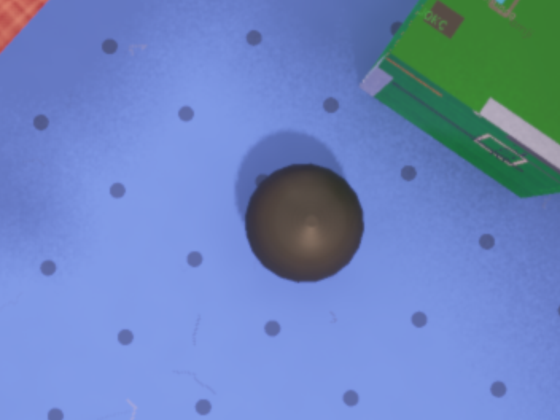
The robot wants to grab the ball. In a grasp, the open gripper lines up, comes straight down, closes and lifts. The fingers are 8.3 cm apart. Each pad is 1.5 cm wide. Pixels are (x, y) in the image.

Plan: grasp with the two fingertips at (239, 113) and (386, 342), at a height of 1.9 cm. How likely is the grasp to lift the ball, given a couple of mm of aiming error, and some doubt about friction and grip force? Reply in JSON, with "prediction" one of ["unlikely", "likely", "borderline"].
{"prediction": "likely"}
